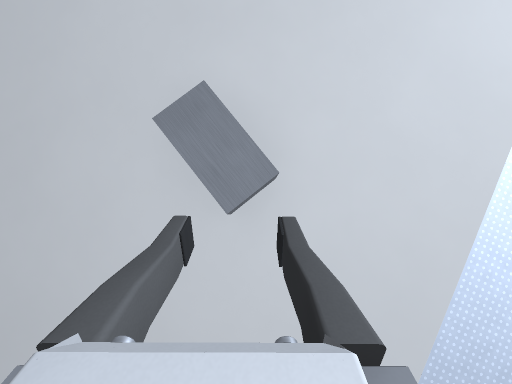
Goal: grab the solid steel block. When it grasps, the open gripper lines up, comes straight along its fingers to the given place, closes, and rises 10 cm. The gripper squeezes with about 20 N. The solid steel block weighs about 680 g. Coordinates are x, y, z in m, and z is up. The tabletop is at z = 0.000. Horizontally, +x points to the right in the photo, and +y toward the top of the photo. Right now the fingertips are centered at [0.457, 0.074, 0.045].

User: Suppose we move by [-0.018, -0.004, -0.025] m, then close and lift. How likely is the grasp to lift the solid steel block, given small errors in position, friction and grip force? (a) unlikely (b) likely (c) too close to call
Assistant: a

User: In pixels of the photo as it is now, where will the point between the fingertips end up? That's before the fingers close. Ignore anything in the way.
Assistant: [210, 234]

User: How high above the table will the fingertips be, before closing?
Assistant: 0.020 m

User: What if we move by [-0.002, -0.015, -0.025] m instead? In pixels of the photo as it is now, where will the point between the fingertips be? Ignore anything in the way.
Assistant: [234, 251]

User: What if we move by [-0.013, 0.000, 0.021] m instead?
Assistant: [202, 235]
